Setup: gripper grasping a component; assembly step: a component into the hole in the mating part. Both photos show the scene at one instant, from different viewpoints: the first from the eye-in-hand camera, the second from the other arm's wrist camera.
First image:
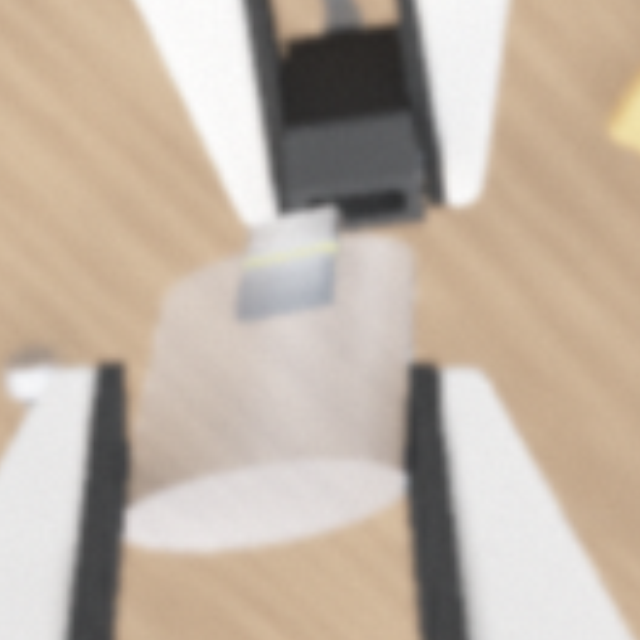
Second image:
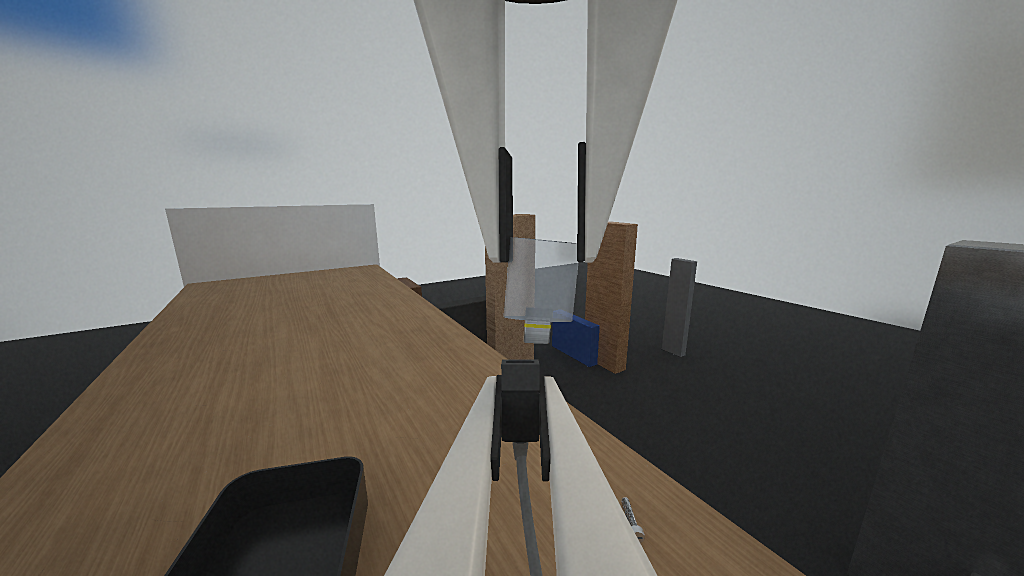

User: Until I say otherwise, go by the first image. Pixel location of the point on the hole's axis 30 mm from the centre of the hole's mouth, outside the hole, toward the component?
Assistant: (376, 484)
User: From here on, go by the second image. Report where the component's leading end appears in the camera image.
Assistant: (535, 342)
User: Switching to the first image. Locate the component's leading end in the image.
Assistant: (294, 222)
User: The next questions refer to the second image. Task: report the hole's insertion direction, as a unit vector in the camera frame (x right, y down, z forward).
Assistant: [0.00, 1.00, 0.08]
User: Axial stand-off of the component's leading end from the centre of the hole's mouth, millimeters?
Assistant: 7.0 mm
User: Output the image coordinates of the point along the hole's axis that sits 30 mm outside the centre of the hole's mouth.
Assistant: (520, 261)
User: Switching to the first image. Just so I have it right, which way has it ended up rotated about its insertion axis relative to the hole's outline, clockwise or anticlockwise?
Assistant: Anticlockwise
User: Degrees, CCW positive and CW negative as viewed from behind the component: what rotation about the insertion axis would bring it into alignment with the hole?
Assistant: -10°
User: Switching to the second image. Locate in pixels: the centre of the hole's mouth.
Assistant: (520, 361)
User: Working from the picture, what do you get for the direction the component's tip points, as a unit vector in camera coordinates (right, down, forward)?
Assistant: [-0.09, 0.99, 0.10]
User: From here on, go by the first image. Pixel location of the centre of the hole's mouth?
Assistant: (356, 206)
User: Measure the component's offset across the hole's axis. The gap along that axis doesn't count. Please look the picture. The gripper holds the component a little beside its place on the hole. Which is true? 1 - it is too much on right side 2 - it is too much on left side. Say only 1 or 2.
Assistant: 2
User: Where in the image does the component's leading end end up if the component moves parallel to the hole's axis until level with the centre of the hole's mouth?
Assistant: (293, 167)
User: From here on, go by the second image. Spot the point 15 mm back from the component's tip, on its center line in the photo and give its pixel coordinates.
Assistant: (541, 290)
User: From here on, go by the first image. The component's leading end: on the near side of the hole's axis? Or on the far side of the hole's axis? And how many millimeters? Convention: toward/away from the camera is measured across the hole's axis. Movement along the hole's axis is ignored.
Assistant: near side, 4.3 mm
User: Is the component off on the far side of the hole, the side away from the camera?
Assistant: No
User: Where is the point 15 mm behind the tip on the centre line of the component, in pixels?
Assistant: (277, 355)
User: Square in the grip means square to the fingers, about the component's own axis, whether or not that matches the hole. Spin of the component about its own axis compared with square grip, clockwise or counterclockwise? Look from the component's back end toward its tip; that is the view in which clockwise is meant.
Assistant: counterclockwise
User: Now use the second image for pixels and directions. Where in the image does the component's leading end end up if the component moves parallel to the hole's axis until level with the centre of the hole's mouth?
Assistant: (535, 366)
